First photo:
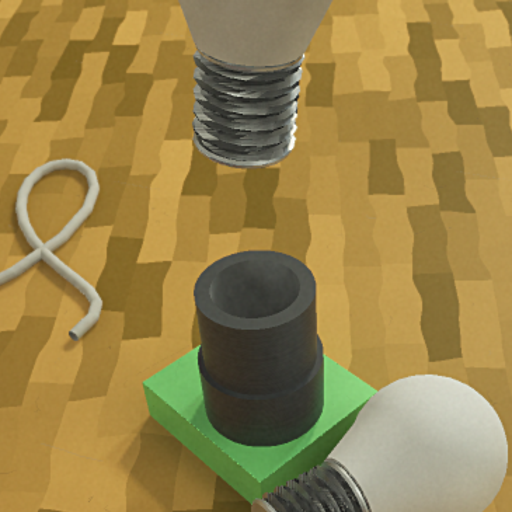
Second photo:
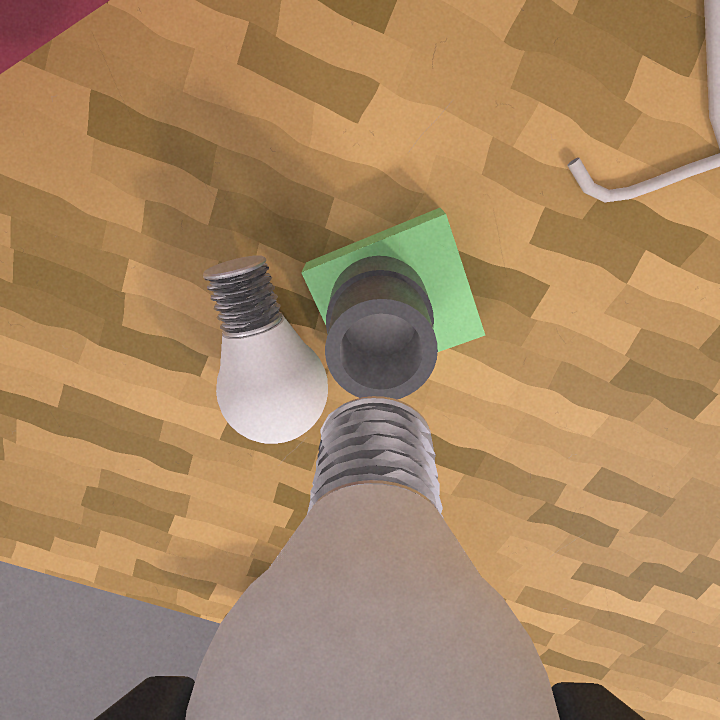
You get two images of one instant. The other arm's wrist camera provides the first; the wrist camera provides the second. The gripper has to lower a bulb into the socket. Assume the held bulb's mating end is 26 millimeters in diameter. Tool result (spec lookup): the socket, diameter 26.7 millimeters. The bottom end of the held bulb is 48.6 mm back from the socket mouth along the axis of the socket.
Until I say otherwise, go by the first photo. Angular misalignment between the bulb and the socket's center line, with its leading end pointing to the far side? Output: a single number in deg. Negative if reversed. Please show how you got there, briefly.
Leading end at (243,144)
30 mm back along its center line: (251,23)
If it were straight, that would be at (232,24)
The difference has a component of 1.1 px to the far side
At about 1.91 px/mm, that's 1.1 / 1.91 = 0.6 mm
Its rear end leans asin(0.6 / 30) = 1° that way, so its leading end points to the near side
So: -1

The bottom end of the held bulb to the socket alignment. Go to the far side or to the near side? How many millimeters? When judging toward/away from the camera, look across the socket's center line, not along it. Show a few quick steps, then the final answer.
The first photo: leading end at (243,144), socket at (254,287)
The second photo: leading end at (376,437), socket at (381,352)
Let g be the gap along the axis, d the offset away from the first photo's camera, and s the offset to the right in the first photo
s ≈ 0.2 mm
In the first photo it looks 35.9 mm out along the axis: 0.77 g + 0.64 d = 35.9
In the second photo it looks -2.1 mm across the axis (right is positive): 0.94 d - 0.35 s = -2.1
Solving: g = 48.4 mm, d = -2.2 mm
So: far side, 2.2 mm

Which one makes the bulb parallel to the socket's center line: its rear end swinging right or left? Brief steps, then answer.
Leading end at (243,144)
30 mm back along its center line: (251,23)
If it were straight, that would be at (232,24)
The difference has a component of 18.4 px right
At about 4.44 px/mm, that's 18.4 / 4.44 = 4.1 mm
Its rear end leans asin(4.1 / 30) = 8° that way, so its leading end points left
So: left
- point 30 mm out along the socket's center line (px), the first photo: (247,201)
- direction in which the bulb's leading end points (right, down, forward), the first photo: [-0.09, 0.71, 0.70]
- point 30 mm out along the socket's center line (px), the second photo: (383,399)
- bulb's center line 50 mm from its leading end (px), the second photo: (372,675)
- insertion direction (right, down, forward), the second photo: [0.02, -0.42, 0.91]
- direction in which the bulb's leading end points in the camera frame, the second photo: [0.04, -0.54, 0.84]
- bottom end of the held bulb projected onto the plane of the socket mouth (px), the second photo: (374,351)
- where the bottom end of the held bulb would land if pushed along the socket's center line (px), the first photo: (255,292)
